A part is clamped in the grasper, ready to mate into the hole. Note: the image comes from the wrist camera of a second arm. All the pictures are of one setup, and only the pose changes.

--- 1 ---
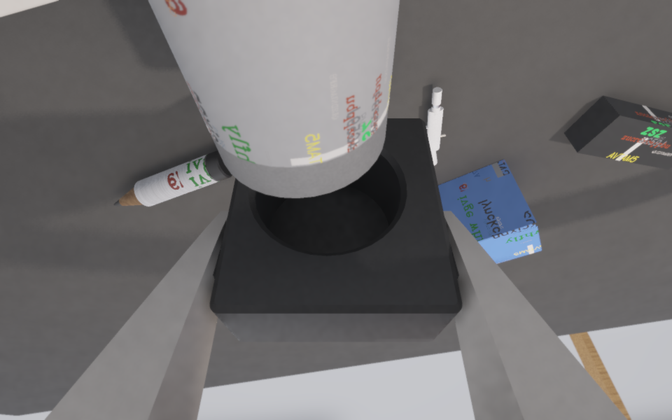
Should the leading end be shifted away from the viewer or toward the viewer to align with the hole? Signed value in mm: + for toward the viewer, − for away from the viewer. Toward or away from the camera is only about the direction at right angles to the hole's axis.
-2.7

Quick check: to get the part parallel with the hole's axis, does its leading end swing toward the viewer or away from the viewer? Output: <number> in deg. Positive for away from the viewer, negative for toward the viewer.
0

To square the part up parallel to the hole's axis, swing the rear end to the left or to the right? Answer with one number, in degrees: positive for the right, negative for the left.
2
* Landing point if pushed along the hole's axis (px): (309, 191)

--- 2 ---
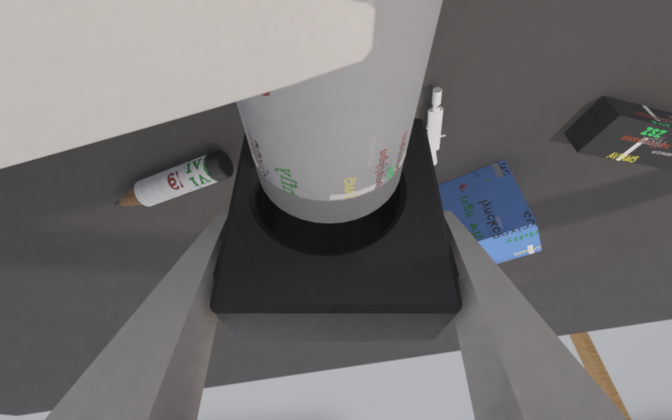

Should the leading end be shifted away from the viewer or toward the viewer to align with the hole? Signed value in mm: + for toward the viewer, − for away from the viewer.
0.5

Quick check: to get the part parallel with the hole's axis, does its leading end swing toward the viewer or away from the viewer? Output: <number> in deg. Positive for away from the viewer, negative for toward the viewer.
-1

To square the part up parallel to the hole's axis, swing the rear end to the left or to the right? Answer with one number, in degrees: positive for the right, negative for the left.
0
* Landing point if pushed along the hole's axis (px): (330, 183)

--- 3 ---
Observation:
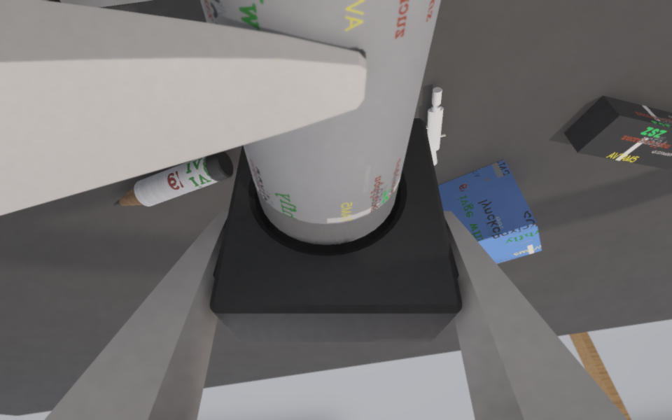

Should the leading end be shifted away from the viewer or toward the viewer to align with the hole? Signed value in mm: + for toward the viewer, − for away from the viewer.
-3.1

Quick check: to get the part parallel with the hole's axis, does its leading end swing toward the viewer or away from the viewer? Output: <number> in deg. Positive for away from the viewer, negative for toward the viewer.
1

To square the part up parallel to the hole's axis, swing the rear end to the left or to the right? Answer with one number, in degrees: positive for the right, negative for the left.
0
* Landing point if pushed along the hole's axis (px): (327, 191)

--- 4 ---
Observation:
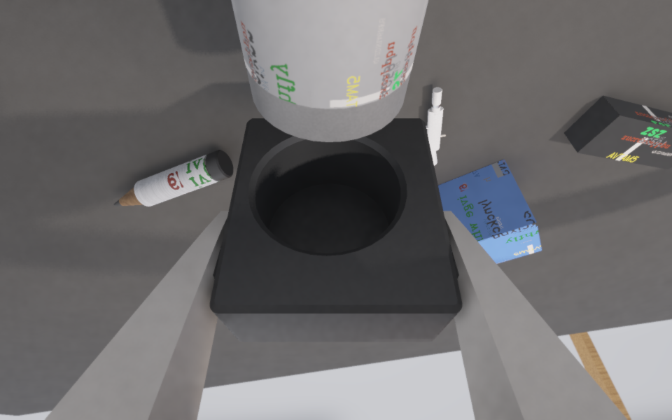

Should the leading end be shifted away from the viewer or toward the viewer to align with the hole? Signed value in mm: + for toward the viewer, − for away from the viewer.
15.5

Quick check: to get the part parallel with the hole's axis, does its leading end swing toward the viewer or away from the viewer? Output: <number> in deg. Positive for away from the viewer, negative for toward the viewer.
-2

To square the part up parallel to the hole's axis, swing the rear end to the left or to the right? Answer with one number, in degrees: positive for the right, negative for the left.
-2
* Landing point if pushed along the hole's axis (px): (330, 154)

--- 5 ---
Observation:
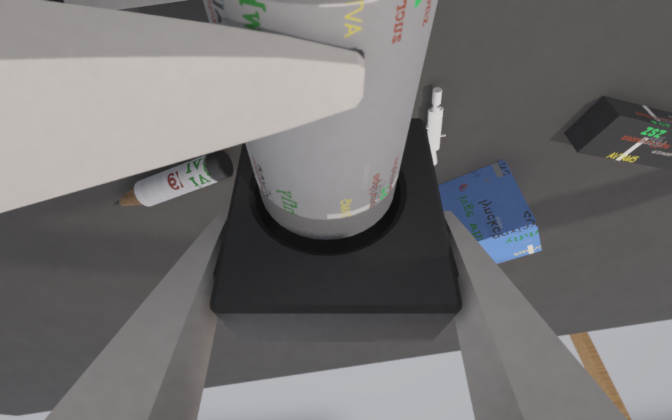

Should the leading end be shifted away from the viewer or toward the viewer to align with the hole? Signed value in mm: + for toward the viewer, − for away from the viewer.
0.0

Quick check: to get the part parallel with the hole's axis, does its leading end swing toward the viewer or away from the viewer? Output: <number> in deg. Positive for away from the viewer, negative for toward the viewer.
0

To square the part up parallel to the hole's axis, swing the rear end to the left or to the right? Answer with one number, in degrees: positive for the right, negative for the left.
0
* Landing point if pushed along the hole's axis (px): (327, 184)

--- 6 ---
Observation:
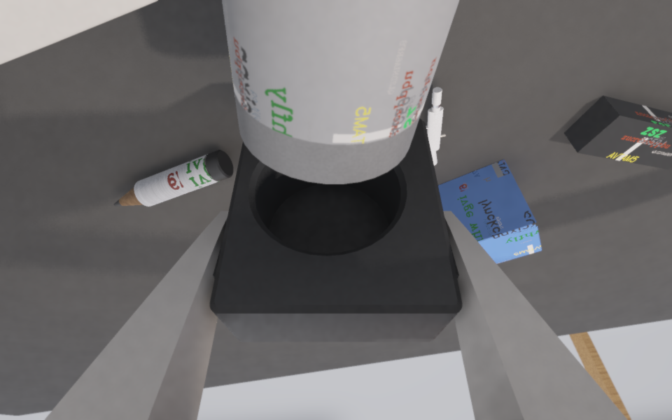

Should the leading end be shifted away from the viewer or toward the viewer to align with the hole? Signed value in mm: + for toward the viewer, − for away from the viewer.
-4.2

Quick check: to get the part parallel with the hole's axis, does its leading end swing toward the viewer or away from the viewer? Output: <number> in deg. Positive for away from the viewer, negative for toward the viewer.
6

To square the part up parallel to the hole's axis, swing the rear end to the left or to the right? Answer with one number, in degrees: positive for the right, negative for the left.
-6
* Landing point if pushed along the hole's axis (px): (328, 193)

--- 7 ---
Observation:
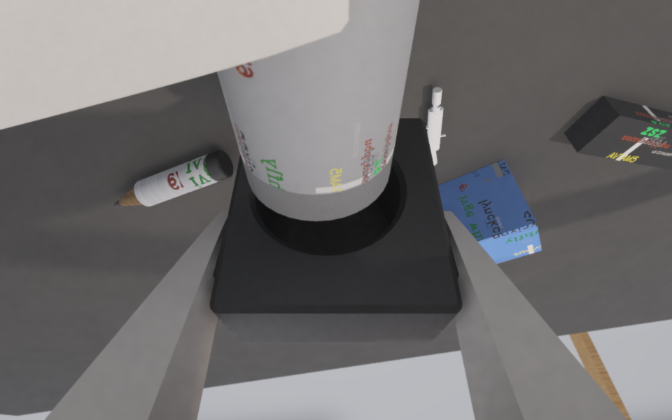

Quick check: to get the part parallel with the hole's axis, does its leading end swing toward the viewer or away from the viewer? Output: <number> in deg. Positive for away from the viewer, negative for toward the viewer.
4

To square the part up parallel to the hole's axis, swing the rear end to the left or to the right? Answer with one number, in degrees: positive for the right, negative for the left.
0
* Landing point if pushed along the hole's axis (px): (320, 184)

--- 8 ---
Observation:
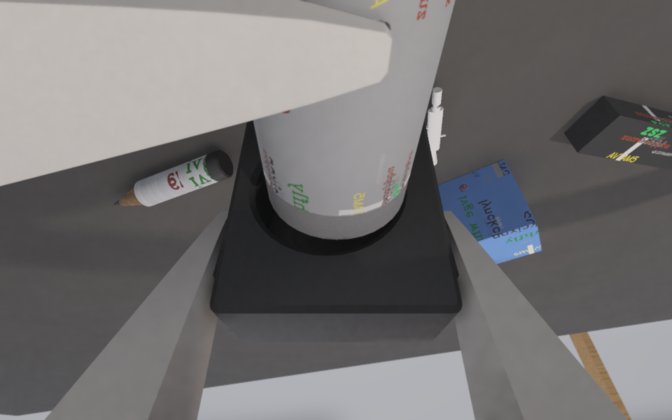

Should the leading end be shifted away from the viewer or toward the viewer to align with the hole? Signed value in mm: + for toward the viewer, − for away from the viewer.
-2.2

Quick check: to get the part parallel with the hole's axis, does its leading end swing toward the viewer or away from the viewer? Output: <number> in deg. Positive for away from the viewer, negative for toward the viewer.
4

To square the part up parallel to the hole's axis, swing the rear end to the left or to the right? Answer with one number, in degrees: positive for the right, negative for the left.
-1
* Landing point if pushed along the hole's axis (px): (336, 189)
